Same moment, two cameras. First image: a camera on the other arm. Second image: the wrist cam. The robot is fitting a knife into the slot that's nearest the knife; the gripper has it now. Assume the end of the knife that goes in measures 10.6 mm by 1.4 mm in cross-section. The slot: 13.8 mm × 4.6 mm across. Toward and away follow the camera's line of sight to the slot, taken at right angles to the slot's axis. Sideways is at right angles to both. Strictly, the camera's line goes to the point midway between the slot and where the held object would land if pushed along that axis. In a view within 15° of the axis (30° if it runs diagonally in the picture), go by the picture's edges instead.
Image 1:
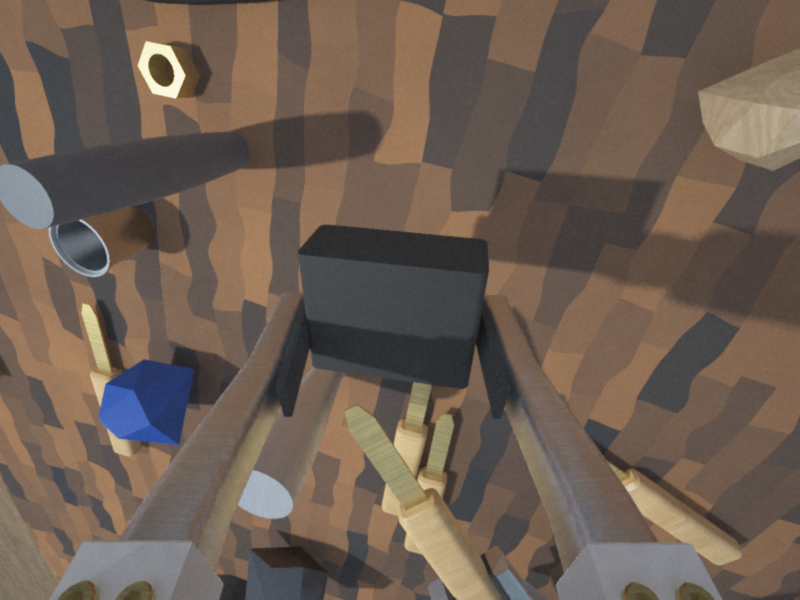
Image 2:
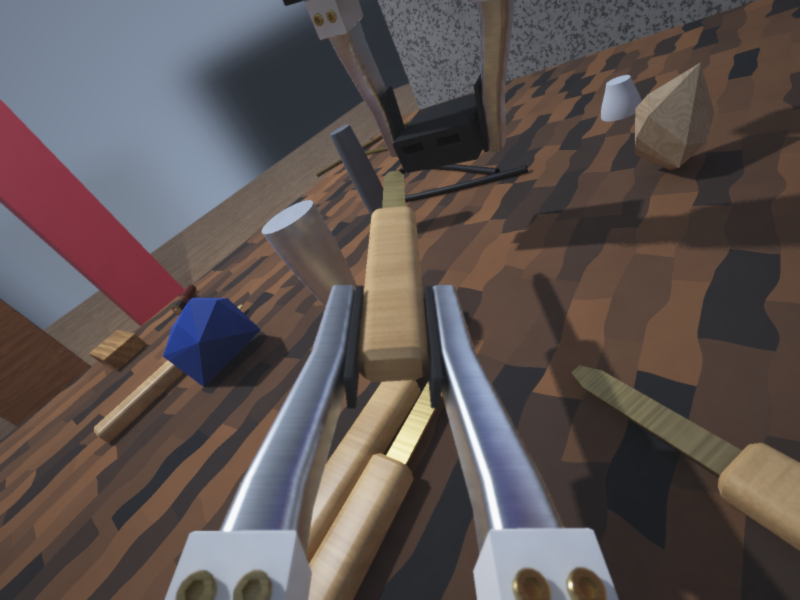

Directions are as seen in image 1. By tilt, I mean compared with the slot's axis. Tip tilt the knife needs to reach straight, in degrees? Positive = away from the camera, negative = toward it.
-13°

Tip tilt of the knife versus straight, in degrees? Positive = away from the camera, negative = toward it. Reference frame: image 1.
+13°

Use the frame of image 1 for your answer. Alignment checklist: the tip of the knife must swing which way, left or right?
right

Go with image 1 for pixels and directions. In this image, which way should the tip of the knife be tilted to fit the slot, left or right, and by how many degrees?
Right, 26 degrees

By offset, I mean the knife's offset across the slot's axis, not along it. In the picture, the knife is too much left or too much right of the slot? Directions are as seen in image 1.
Too much left

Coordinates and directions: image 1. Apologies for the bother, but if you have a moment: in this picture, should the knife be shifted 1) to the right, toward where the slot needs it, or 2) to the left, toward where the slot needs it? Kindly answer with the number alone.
1
